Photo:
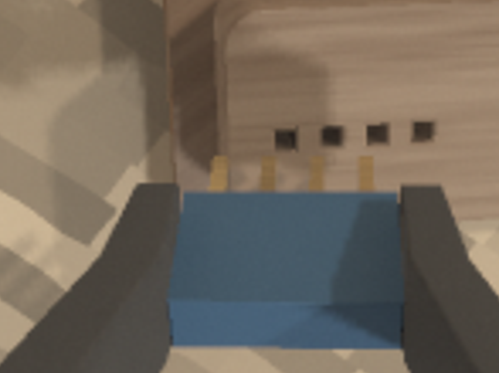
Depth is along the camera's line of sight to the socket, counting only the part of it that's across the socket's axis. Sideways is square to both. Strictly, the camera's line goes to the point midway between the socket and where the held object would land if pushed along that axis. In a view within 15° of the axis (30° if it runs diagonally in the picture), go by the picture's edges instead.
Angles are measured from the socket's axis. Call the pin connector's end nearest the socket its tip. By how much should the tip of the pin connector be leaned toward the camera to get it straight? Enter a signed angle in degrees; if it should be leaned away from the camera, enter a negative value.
-8°

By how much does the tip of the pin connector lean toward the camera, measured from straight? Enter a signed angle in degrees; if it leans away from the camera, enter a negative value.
8°

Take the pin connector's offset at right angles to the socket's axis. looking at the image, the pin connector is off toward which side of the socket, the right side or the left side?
the left side

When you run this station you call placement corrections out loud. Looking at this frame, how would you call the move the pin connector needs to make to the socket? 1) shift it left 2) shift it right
2

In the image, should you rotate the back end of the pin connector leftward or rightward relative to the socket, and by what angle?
Rightward, 15°
